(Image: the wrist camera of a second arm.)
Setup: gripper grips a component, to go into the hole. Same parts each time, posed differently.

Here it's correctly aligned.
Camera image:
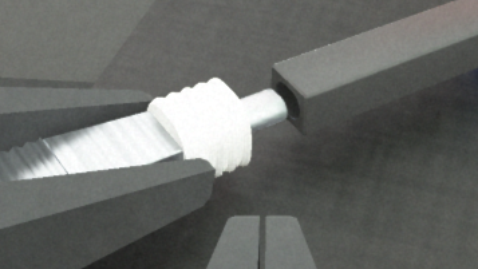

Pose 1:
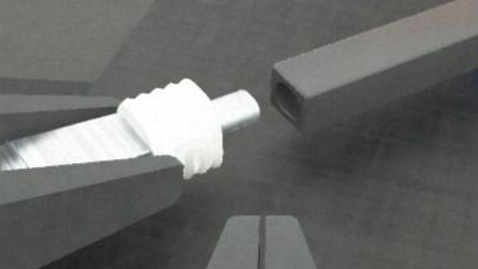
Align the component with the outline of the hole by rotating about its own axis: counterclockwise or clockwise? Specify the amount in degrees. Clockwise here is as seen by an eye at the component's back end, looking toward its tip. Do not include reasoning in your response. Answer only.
clockwise, 2 deg
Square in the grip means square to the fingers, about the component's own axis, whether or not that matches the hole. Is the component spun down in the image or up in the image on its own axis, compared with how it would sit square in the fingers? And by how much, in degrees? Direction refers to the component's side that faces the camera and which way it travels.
down, 4 deg
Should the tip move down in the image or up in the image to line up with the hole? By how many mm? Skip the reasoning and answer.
down, 1.5 mm
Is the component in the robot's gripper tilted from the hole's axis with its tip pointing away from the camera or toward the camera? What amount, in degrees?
0 deg
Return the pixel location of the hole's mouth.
(287, 100)

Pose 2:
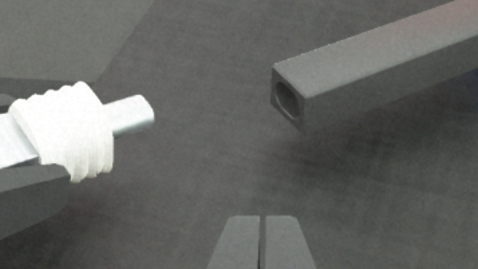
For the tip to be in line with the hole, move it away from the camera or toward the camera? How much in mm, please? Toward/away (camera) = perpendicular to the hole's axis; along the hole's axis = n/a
toward, 6.4 mm
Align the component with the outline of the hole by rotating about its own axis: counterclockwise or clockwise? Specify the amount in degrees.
counterclockwise, 3 deg
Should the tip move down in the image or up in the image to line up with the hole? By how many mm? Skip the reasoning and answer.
down, 6.9 mm
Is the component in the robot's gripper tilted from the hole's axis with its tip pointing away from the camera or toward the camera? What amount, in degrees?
away, 2 deg
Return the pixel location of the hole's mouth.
(287, 100)

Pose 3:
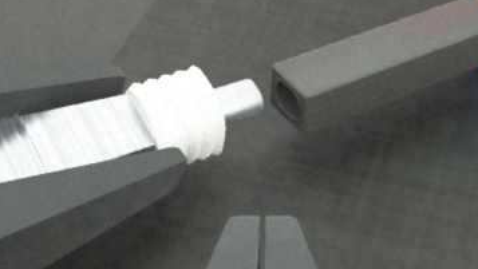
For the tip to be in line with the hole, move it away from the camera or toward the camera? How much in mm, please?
toward, 3.0 mm
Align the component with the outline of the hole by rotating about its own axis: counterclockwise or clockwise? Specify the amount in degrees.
counterclockwise, 12 deg
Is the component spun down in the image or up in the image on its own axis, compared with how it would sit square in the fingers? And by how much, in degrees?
0 deg
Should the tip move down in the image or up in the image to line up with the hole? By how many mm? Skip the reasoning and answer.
down, 2.9 mm
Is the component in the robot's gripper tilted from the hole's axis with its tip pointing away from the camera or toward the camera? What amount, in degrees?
toward, 2 deg
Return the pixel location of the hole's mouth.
(287, 100)

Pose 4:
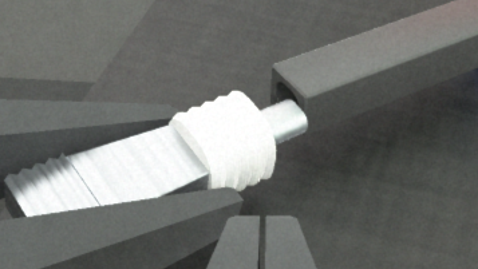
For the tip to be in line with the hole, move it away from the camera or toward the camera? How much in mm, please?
away, 3.1 mm
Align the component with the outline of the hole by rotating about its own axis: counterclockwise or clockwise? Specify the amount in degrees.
counterclockwise, 10 deg
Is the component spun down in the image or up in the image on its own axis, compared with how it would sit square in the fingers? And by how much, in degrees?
down, 4 deg
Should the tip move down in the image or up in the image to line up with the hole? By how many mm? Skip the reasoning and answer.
up, 3.1 mm
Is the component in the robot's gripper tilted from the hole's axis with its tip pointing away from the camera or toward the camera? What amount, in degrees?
away, 2 deg
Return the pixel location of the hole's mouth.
(287, 100)

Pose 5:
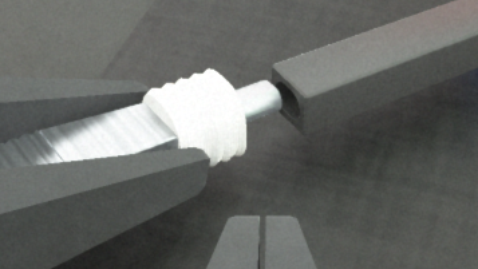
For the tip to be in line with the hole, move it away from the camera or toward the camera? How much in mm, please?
toward, 1.6 mm
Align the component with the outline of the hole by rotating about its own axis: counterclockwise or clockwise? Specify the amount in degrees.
clockwise, 5 deg
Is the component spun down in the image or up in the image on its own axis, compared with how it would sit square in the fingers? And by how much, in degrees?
up, 5 deg
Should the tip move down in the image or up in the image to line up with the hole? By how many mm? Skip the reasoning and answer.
down, 1.9 mm
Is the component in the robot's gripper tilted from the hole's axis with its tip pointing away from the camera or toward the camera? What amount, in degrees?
0 deg
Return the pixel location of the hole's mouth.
(287, 100)

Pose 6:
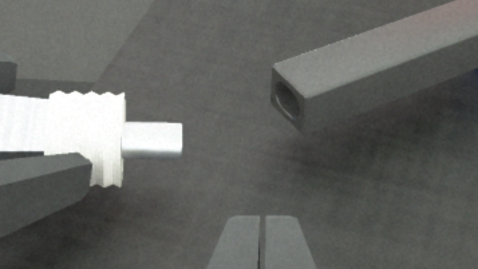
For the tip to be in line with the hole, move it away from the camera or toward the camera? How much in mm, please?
toward, 1.6 mm
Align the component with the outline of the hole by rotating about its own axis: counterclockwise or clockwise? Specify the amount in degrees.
counterclockwise, 8 deg
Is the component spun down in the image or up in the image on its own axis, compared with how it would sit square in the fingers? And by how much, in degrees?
down, 8 deg
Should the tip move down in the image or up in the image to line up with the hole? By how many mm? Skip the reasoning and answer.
up, 0.3 mm
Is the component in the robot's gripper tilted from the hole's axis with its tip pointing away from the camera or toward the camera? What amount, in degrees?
toward, 21 deg
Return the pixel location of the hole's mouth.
(287, 100)
